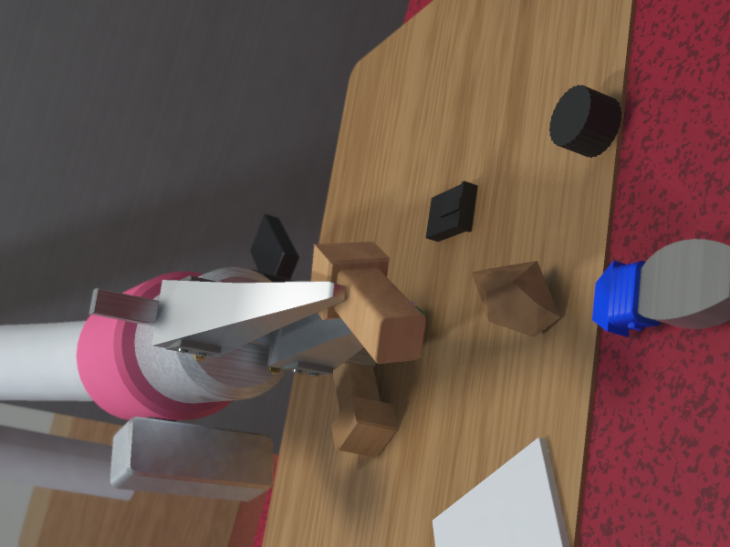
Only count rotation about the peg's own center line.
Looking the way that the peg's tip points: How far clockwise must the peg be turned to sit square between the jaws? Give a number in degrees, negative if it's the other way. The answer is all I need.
-17
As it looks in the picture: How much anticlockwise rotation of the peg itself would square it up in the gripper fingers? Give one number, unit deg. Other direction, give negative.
-17
